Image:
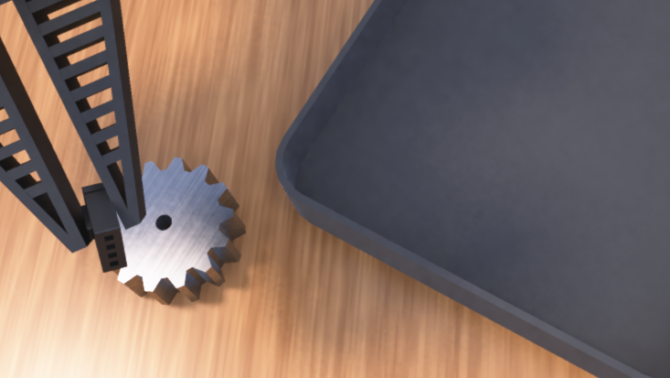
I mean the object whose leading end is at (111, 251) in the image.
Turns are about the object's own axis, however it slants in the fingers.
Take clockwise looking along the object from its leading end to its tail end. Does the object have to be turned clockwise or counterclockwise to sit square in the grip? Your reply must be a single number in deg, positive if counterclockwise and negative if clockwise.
18
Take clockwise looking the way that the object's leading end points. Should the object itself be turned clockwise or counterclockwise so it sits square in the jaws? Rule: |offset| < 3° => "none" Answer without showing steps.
Clockwise
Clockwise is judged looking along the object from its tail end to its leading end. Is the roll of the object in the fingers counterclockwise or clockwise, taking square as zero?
Counterclockwise
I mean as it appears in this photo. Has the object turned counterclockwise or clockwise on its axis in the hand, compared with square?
Clockwise
